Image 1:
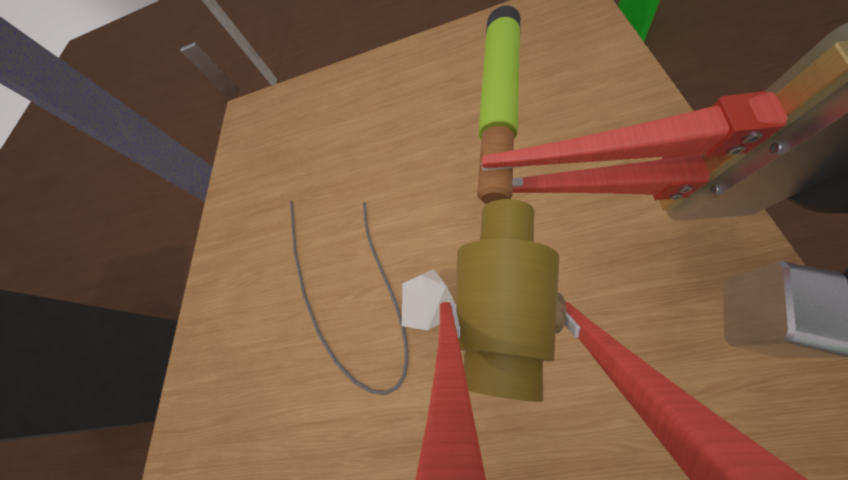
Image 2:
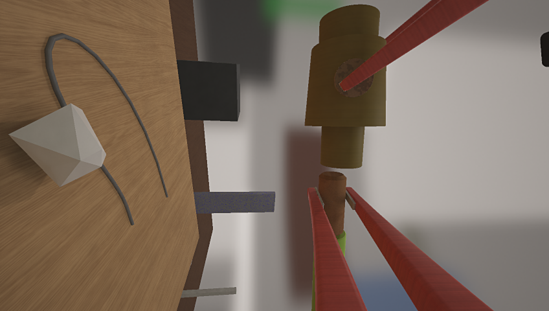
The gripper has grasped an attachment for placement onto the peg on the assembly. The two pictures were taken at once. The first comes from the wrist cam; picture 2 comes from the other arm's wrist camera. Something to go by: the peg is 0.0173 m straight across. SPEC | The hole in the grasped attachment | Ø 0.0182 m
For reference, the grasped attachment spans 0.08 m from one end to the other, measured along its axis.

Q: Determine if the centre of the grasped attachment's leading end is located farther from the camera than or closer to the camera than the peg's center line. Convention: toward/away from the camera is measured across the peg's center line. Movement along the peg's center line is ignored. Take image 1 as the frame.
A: closer
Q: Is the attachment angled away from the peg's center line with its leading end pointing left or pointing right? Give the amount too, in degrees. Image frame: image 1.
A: 0°
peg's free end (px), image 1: (494, 199)
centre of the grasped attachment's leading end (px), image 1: (507, 211)
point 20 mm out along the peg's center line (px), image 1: (492, 236)
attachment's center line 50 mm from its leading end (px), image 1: (503, 316)
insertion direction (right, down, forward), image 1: [0.13, -0.93, 0.35]
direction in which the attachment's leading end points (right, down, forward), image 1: [0.13, -0.93, 0.35]
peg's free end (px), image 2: (332, 173)
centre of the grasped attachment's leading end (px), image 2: (340, 164)
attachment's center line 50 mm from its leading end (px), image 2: (345, 78)
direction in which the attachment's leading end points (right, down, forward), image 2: [0.00, 0.99, 0.17]
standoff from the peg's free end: 8 mm
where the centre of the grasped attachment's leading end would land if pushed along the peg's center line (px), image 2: (339, 176)
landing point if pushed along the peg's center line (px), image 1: (508, 197)
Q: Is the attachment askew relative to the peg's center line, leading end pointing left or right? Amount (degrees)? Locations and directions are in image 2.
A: 0°
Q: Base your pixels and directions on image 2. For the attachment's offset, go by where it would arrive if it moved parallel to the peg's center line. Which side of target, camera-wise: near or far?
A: Near.
